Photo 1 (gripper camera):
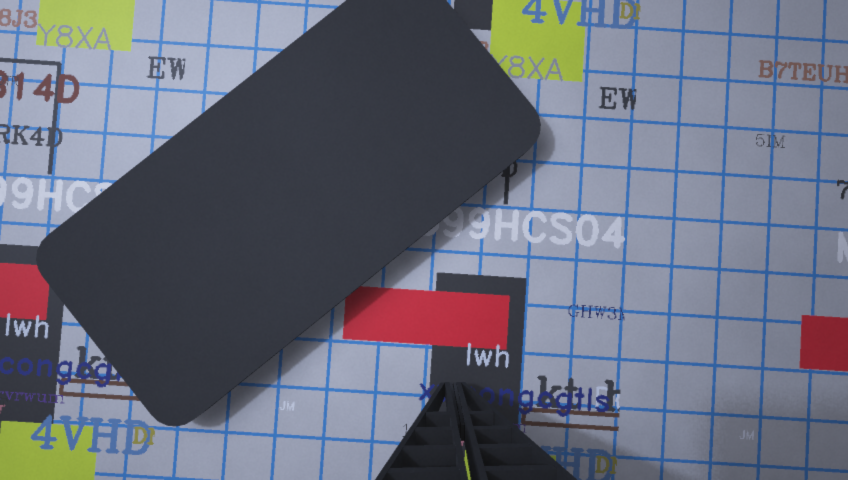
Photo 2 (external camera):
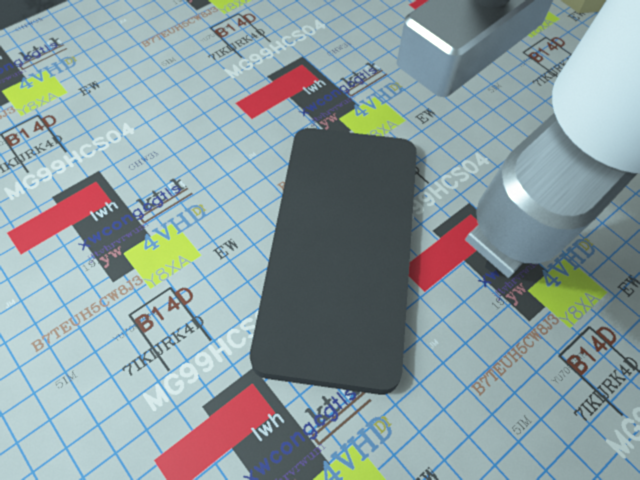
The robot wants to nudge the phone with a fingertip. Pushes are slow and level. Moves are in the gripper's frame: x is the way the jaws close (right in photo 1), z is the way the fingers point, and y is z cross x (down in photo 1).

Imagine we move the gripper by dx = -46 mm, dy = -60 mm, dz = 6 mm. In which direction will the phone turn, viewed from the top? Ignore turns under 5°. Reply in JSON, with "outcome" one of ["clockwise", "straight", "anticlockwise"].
{"outcome": "straight"}

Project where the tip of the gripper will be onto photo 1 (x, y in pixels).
[317, 216]

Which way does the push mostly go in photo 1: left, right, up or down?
up
